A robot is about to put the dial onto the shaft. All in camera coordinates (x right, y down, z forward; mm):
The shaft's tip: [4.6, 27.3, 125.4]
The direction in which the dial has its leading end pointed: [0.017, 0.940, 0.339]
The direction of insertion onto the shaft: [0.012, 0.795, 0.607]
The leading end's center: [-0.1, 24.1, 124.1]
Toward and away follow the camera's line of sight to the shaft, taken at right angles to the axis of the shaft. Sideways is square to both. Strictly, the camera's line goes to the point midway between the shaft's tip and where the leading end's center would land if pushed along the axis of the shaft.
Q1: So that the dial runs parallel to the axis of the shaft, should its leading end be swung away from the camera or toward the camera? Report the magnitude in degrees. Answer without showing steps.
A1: Away, 18 degrees

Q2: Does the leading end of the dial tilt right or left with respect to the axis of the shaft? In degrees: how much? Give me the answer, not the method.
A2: Right, 1 degree

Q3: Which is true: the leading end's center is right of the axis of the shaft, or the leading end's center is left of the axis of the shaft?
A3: Left

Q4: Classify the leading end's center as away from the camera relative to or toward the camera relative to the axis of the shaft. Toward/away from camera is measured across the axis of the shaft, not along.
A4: Away
